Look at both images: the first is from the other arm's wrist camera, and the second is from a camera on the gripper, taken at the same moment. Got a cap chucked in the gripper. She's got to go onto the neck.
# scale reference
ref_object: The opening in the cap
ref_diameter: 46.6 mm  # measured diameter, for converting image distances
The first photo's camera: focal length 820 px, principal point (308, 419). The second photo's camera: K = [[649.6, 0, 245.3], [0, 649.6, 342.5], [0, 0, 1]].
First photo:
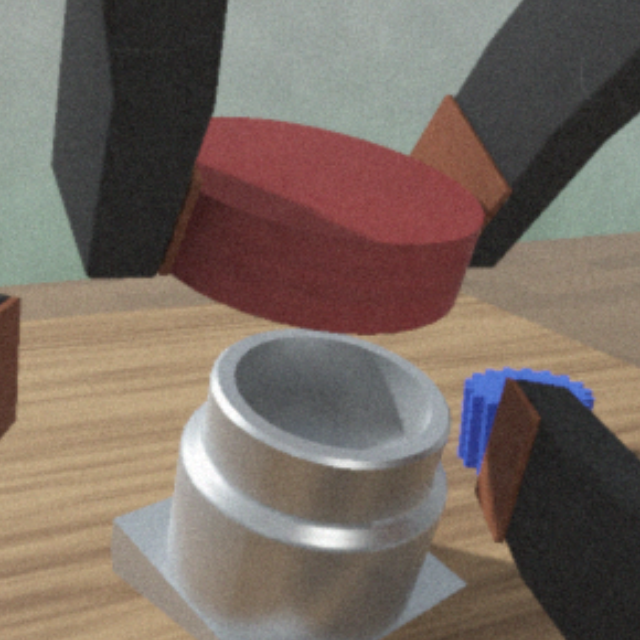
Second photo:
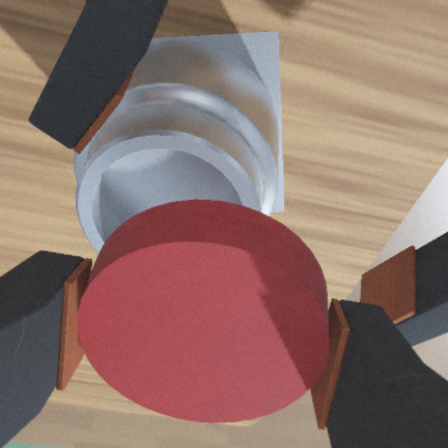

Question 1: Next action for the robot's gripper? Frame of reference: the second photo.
Move the cap 12.5 mm to the left. Then slide it straight on.
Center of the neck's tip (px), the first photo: (334, 388)
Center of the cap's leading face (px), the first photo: (303, 255)
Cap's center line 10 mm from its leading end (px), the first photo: (316, 195)
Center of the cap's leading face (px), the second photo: (210, 299)
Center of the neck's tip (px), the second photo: (168, 218)
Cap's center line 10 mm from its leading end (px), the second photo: (205, 331)
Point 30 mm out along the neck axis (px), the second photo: (150, 299)
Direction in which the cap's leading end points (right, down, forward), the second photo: [0.06, -0.70, 0.71]
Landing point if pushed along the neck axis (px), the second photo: (219, 226)
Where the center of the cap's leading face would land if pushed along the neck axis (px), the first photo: (274, 395)
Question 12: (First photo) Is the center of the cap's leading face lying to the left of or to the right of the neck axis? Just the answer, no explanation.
Left
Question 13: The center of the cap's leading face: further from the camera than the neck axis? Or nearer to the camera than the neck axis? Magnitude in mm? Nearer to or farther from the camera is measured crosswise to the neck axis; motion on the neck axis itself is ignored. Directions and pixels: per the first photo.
Nearer, 7.2 mm
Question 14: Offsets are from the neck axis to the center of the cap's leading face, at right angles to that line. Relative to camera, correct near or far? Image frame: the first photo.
Far
